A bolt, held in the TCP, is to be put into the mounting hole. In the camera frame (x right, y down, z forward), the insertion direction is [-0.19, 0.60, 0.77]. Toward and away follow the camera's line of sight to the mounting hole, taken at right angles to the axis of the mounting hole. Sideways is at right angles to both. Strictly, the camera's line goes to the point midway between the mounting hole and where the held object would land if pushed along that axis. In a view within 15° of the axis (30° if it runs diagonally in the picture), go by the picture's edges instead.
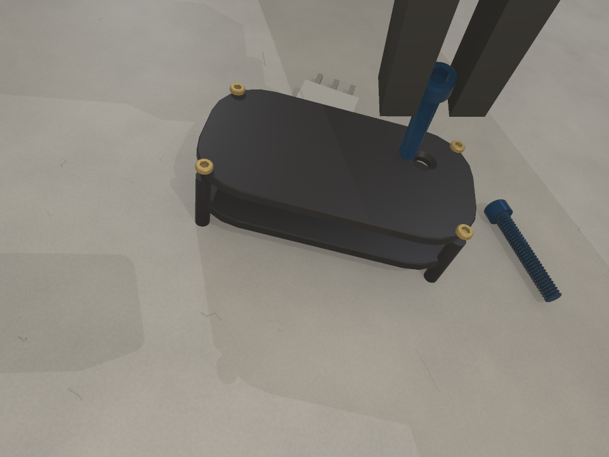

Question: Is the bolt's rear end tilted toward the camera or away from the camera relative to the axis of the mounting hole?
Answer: Toward
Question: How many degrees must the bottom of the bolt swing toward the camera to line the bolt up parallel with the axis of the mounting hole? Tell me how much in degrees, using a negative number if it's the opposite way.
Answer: 23
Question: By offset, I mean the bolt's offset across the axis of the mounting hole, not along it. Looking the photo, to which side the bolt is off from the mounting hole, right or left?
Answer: Left
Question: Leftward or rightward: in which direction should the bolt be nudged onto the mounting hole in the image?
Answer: Rightward
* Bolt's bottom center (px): x=407, y=153
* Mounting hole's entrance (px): x=423, y=160
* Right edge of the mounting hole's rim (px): x=432, y=165
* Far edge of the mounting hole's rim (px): x=426, y=155
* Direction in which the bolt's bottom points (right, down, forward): [0.02, 0.31, 0.95]
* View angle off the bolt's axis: 30 degrees
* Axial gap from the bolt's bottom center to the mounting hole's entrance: 2.4 mm
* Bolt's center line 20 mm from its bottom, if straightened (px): x=430, y=105
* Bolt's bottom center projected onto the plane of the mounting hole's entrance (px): x=404, y=158
